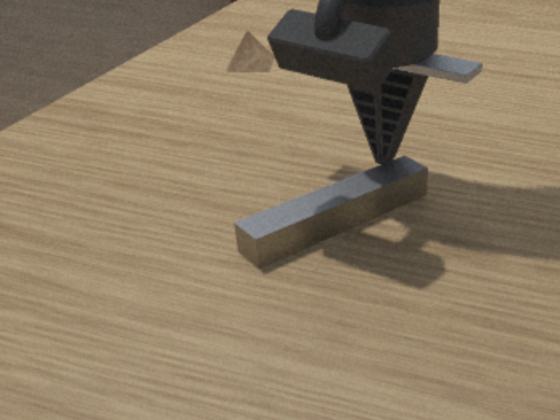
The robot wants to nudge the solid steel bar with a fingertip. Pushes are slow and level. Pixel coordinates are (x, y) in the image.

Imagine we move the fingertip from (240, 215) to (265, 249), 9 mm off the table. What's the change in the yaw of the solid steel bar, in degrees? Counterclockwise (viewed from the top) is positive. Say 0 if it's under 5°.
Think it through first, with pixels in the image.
In the image, it goes mostly down.
The center of mass is at (337, 207).
The push's line passes left of the center of mass.
Pushing down, left of the center of mass, turns it counterclockwise.
Answer: 19
